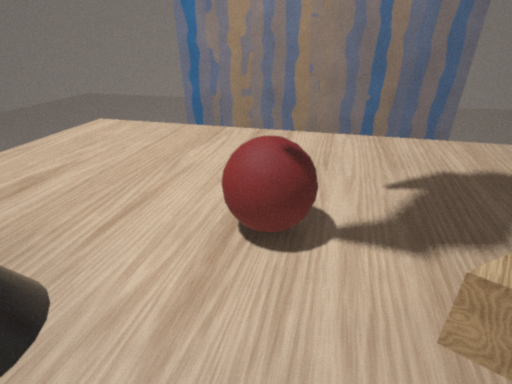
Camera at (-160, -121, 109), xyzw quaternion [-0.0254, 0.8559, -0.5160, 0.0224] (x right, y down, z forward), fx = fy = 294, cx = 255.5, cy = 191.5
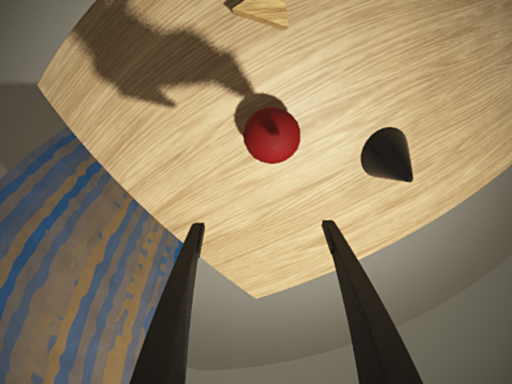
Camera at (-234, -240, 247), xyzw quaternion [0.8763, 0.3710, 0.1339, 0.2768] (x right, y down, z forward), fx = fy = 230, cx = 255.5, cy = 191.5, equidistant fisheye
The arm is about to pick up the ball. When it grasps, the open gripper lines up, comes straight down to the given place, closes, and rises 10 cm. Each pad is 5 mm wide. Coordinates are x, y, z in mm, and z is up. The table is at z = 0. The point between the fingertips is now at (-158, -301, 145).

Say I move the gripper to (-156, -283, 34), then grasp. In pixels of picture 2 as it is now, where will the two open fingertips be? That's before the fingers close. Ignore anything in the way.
(235, 137) and (308, 138)

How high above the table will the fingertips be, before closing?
34 mm

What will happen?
It's held firmly, and lifts cleanly.
